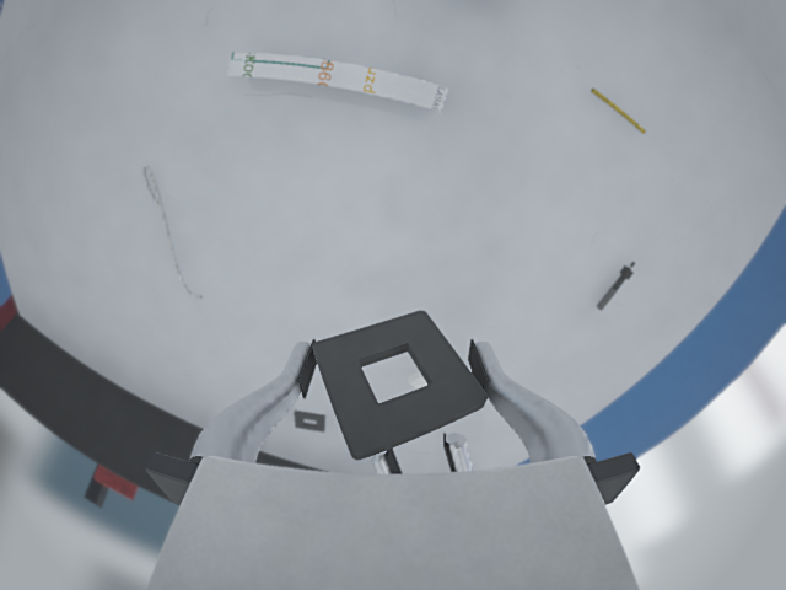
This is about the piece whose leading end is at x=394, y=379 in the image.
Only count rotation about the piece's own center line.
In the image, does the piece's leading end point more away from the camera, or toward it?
Away
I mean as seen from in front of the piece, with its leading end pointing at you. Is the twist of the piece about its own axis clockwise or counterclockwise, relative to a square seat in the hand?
Clockwise
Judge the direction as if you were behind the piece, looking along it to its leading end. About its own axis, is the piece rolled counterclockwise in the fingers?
Yes
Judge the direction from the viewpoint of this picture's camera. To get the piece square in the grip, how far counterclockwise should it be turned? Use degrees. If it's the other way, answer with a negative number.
-23.7
